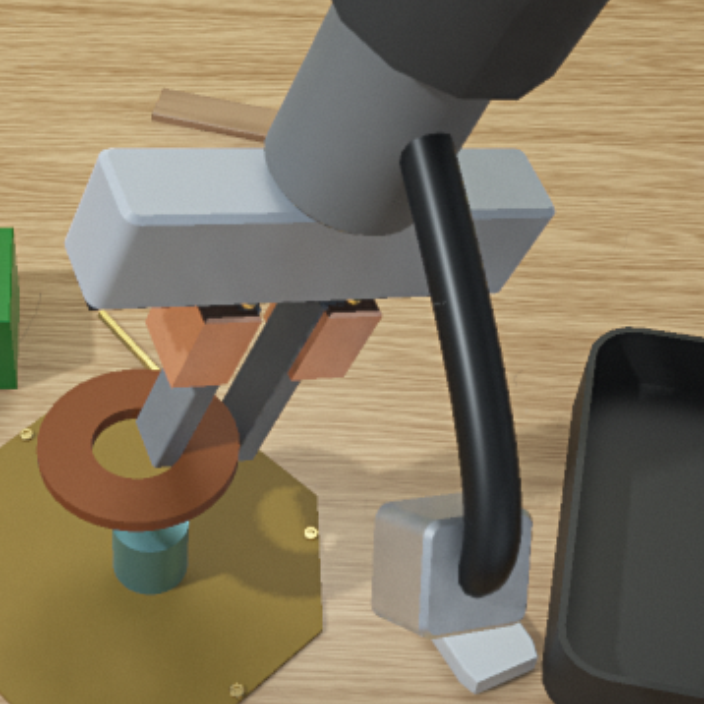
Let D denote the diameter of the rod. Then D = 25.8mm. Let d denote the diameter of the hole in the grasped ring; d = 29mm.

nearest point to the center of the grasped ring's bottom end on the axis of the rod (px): (149, 446)

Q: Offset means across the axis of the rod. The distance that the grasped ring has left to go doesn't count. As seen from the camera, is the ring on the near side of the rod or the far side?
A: near
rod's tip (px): (150, 520)

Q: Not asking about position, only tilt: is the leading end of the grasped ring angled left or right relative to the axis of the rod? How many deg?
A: 1° right
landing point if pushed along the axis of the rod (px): (138, 526)
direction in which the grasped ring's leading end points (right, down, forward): [0.04, 0.60, 0.80]
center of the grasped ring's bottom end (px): (138, 453)

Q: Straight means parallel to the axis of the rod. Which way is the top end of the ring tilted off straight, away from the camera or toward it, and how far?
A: Away from the camera, 3 degrees
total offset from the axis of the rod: 4.5 mm
